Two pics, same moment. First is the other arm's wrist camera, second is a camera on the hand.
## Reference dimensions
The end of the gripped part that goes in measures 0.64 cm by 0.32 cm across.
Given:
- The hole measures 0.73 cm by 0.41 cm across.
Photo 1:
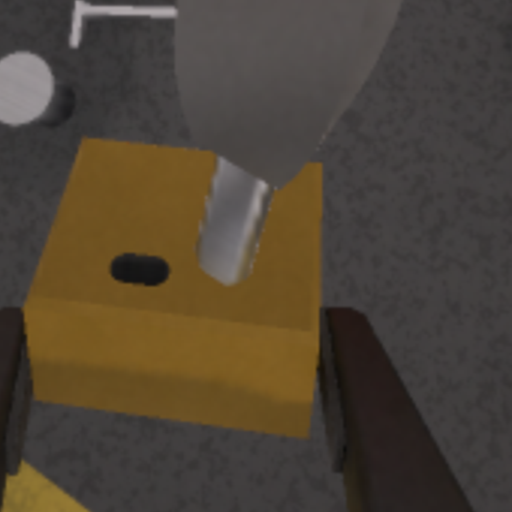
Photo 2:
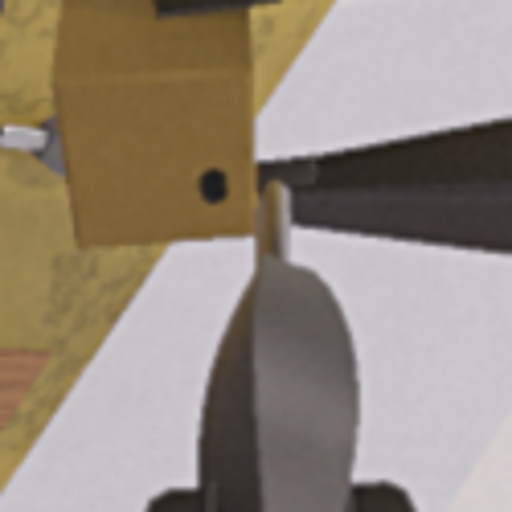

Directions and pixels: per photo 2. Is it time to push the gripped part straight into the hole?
No. Swing the gripped part's rear end 2° right and 9° farther from the camera, pivoting on its tip. Roll it 24° counterclockwise, as seen from its rear end. Shift the gripped part 7.9 mm left and 10.2 mm farther from the camera. Then push it straight in.
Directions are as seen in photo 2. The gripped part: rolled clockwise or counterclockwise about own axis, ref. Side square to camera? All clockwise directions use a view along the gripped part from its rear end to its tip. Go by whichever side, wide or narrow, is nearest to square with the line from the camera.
clockwise
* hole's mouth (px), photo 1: (139, 269)
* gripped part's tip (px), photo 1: (219, 270)
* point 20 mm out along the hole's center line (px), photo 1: (136, 145)
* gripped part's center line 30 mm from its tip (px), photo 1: (280, 39)
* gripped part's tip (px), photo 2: (271, 194)
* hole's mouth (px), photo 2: (213, 186)
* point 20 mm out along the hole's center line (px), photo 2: (217, 303)
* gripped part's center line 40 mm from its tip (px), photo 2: (277, 452)
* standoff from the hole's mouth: 11.6 mm
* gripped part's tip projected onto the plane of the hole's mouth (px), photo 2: (266, 131)
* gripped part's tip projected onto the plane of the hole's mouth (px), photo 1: (217, 340)
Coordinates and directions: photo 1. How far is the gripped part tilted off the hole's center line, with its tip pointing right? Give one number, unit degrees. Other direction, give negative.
-9
